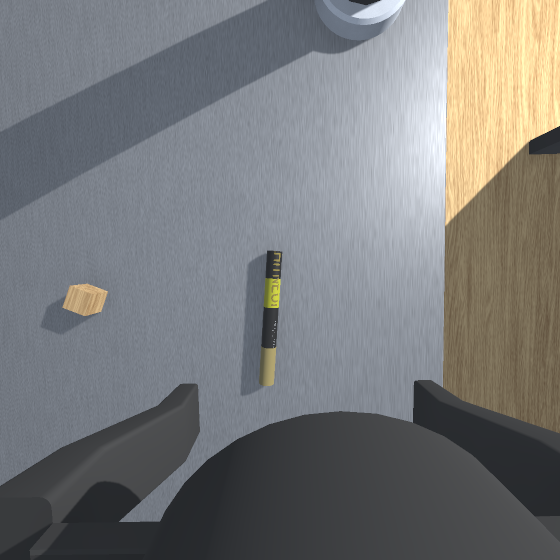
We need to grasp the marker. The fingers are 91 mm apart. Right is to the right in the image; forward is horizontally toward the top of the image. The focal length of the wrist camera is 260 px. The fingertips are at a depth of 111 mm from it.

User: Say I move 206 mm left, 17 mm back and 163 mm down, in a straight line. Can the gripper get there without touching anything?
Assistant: Yes

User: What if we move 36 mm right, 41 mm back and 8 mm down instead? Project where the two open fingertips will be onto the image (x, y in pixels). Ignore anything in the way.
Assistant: (284, 485) and (479, 482)

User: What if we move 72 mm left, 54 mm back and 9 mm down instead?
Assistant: (56, 507) and (248, 504)

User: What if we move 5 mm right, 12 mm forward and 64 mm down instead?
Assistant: (236, 336) and (373, 334)

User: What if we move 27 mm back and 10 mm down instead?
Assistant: (207, 452) and (399, 449)
